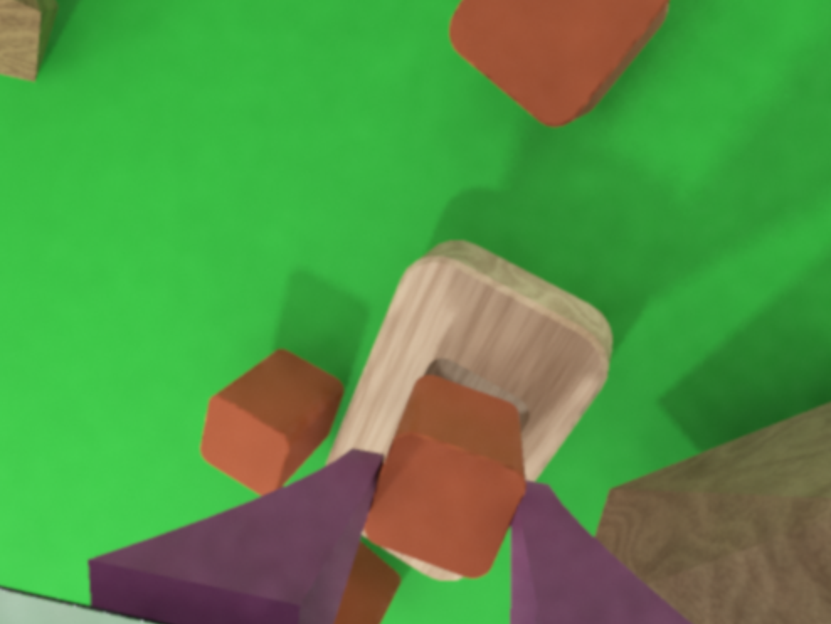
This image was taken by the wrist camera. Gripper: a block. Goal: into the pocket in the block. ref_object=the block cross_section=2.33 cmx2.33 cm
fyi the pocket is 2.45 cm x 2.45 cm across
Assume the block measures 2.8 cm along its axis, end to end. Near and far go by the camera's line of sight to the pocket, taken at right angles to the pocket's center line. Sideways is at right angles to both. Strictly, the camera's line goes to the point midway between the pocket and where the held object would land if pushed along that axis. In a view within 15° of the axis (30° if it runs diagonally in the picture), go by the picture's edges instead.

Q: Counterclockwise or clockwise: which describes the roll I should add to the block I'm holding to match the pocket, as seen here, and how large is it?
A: Clockwise, 7°.

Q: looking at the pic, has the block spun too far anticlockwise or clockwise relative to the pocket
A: anticlockwise

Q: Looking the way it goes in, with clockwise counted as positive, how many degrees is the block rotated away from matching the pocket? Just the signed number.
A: -7

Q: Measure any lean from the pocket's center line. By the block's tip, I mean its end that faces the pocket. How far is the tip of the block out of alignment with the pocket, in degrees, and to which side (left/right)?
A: 9 degrees, left

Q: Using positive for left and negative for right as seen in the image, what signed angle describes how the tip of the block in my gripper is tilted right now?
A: 9°

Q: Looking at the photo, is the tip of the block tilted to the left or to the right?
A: To the left.

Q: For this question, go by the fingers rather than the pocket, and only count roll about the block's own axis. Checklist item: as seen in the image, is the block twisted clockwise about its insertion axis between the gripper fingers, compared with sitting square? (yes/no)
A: Yes

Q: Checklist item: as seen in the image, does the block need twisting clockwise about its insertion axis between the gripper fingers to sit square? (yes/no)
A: No

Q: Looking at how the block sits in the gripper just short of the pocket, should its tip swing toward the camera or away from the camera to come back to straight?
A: Its tip should swing 13° toward the camera.

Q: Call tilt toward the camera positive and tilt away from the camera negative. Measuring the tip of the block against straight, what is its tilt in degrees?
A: -13°
